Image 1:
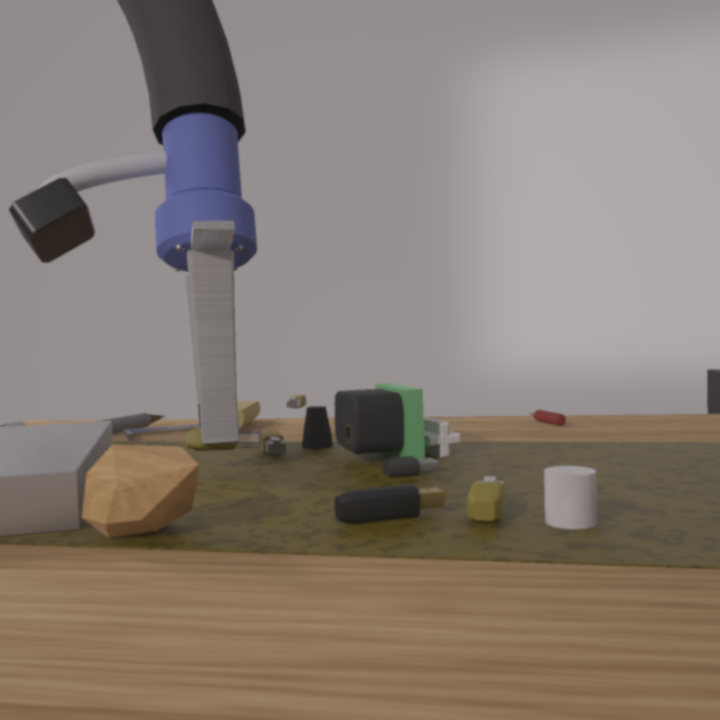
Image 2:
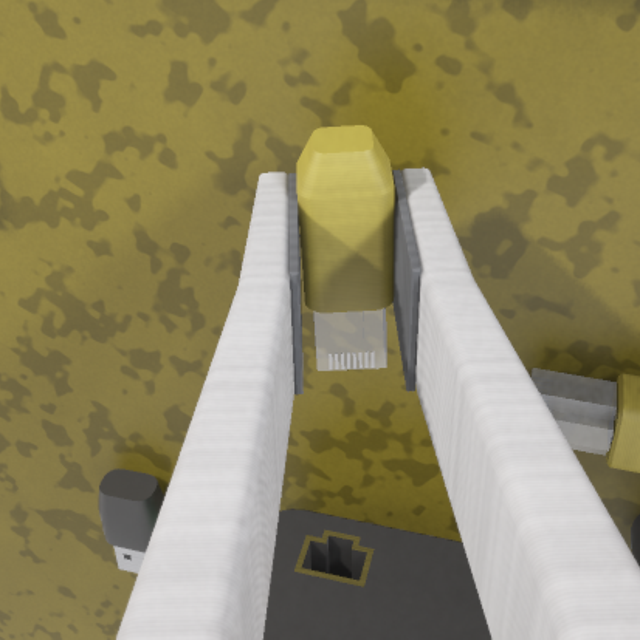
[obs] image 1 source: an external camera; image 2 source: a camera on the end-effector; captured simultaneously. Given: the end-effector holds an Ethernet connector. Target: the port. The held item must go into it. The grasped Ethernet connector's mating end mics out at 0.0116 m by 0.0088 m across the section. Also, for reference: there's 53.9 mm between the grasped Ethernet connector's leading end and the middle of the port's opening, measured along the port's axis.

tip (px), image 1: (260, 437)
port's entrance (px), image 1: (348, 432)
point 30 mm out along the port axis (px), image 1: (300, 435)
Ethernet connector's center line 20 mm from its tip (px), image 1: (226, 438)
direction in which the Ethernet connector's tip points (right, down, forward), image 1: [0.96, 0.01, 0.29]
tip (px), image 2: (350, 357)
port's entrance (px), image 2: (334, 560)
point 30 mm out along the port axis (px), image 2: (333, 454)
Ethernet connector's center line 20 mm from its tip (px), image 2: (347, 263)
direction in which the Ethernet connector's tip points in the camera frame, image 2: [0.06, 0.82, 0.56]
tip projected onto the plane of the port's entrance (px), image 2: (350, 563)
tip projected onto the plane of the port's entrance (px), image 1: (347, 431)
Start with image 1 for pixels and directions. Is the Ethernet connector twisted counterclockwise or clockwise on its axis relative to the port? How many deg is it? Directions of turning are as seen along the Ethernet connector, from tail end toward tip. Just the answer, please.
16.5° counterclockwise
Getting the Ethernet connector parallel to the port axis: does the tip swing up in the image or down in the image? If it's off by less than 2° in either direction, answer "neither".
up
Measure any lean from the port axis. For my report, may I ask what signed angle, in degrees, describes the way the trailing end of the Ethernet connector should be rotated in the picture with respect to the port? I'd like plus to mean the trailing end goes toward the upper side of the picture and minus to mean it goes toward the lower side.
-2.5°
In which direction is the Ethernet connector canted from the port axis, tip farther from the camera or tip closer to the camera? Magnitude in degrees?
1.4° farther
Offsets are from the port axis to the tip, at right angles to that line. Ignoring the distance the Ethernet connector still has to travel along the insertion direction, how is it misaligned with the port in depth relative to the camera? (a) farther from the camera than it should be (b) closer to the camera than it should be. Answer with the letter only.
a
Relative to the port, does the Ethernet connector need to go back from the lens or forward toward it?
Forward toward the lens, 3 mm.
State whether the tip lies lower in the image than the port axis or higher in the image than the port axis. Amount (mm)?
0 mm
